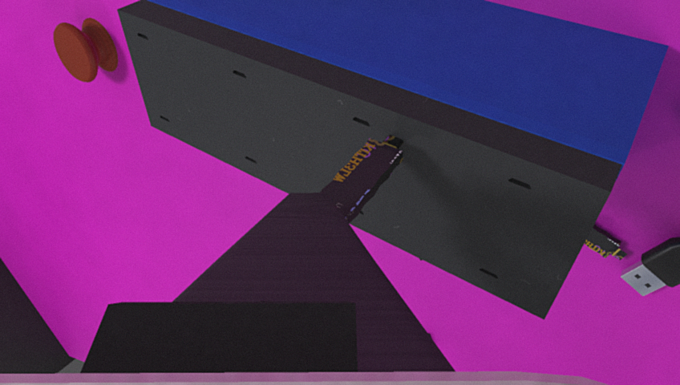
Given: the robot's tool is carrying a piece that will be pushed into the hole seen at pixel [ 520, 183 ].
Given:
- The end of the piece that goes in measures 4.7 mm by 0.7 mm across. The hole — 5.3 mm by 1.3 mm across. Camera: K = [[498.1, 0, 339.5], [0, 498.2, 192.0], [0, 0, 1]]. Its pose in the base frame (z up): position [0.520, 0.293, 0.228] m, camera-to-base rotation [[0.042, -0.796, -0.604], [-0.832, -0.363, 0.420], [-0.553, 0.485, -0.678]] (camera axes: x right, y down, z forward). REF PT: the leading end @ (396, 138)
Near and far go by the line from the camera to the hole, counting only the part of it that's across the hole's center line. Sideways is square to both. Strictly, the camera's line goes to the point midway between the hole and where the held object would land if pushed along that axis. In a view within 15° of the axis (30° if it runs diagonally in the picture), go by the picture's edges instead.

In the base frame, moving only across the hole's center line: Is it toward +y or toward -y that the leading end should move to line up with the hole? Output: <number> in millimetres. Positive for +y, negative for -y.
-31
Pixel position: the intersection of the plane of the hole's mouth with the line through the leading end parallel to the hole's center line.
(396, 137)
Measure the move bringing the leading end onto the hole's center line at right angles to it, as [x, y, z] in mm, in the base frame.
[-0.3, -31.5, 0.1]
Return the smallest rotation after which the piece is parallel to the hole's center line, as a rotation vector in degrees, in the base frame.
[1, 6, 0]
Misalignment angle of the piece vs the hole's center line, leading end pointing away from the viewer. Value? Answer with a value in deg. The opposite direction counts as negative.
-6
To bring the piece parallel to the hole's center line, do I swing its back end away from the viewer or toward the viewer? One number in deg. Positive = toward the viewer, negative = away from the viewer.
6
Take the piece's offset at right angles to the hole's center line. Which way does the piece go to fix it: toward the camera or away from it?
Toward the camera, 12 mm.
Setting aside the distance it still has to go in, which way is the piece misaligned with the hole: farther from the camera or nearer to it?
Farther
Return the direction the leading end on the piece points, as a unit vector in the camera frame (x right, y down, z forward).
[0.56, -0.63, 0.54]
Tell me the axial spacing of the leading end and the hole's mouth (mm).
0 mm
